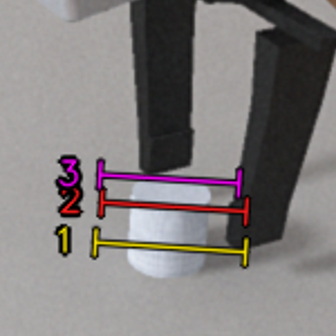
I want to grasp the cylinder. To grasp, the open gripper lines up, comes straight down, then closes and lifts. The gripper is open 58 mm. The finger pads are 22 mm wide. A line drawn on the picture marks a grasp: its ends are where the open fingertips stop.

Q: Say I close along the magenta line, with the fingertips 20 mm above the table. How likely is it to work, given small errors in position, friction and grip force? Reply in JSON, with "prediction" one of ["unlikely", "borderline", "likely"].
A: {"prediction": "unlikely"}
